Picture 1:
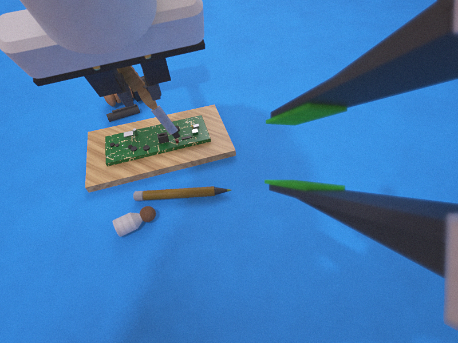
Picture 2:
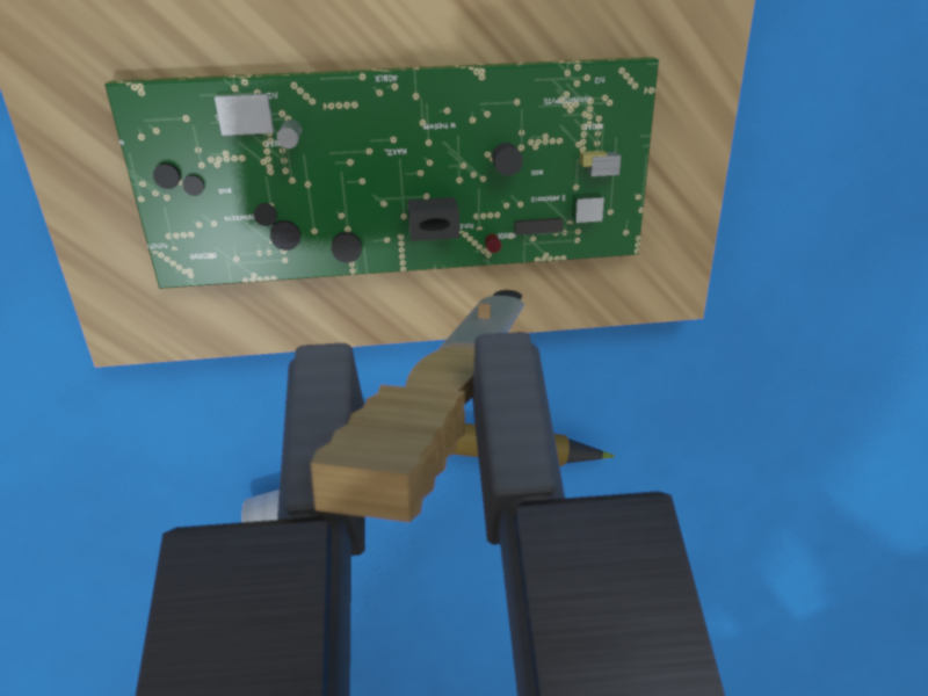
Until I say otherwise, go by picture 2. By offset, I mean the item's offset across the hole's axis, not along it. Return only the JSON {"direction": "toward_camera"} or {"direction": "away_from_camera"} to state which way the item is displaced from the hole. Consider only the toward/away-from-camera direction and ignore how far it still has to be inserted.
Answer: {"direction": "away_from_camera"}
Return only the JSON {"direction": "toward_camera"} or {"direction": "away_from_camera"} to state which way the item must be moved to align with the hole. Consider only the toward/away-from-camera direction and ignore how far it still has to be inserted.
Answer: {"direction": "toward_camera"}
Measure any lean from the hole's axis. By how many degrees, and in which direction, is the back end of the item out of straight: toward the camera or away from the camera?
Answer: 16°, toward the camera
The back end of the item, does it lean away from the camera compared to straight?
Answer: No
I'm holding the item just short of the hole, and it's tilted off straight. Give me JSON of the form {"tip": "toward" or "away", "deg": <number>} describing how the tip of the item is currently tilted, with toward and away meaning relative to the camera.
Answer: {"tip": "away", "deg": 16}
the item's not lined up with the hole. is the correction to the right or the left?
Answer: to the left
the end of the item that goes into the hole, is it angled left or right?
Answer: right
